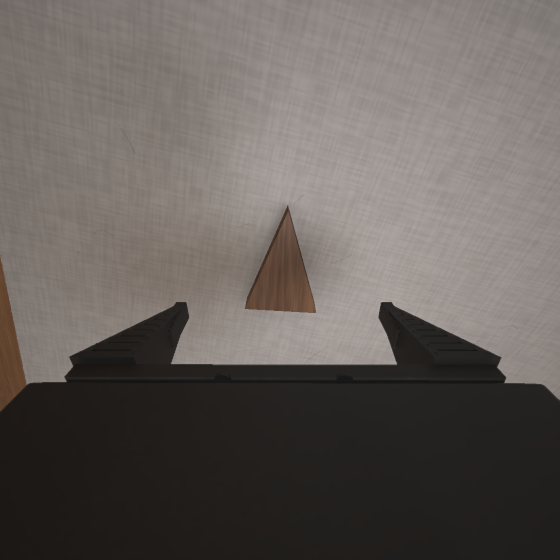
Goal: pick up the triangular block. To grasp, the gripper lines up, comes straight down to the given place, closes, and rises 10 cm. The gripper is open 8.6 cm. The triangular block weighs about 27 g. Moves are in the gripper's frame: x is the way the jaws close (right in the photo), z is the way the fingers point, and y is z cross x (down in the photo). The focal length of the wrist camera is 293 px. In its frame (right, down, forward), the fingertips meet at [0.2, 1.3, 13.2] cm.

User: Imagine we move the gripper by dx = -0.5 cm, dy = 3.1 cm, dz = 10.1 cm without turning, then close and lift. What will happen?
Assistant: It's held firmly, and lifts cleanly.
